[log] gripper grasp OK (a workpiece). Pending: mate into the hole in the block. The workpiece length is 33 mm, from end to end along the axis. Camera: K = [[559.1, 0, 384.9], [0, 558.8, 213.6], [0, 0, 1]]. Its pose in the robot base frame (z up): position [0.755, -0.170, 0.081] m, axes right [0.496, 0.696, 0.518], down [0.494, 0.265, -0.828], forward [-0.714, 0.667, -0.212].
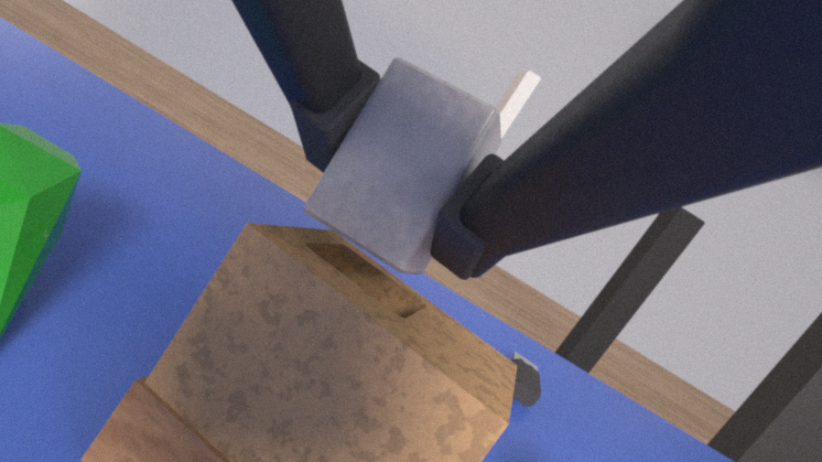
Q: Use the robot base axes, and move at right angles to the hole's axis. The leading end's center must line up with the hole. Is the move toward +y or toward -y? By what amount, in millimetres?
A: +y, 3.4 mm
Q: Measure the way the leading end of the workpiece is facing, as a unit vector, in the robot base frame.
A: [0.16, -0.13, -0.98]
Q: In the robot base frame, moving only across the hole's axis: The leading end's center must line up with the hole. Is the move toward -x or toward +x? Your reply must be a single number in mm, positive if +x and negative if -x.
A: 2.6
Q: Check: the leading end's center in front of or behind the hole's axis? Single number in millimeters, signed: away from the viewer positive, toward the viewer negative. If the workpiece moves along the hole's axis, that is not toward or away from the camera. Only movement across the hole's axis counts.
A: -0.6
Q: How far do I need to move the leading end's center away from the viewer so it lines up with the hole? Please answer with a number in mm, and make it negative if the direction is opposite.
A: 0.6
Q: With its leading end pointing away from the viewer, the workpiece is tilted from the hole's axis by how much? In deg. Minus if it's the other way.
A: -5
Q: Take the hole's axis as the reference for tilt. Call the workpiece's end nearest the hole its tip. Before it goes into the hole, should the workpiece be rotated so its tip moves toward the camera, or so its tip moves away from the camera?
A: It should be rotated so its tip moves away from the camera.
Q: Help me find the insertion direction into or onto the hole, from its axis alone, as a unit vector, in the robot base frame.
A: [0.06, -0.10, -0.99]
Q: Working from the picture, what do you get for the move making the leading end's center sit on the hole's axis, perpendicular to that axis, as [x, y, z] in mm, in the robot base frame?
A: [2.6, 3.4, -0.2]
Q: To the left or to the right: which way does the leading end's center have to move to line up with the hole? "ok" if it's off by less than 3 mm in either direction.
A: Right
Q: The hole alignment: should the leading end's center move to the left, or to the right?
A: Right
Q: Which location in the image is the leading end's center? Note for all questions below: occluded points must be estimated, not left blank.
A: (364, 245)
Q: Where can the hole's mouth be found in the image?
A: (369, 276)
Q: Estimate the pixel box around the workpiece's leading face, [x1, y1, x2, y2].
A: [303, 211, 418, 274]
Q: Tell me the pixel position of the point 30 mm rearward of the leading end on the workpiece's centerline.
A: (445, 112)
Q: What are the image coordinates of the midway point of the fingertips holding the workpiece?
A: (404, 191)
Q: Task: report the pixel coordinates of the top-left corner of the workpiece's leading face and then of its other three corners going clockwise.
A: (303, 211), (337, 223), (418, 274), (399, 272)
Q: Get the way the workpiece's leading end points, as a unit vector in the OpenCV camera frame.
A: [-0.52, 0.86, 0.01]
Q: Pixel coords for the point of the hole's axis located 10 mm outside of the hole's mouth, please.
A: (398, 234)
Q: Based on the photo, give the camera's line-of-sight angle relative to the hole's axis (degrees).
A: 78 deg
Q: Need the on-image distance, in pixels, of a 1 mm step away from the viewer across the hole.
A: 1.1
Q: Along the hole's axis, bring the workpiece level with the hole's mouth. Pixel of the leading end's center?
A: (351, 265)
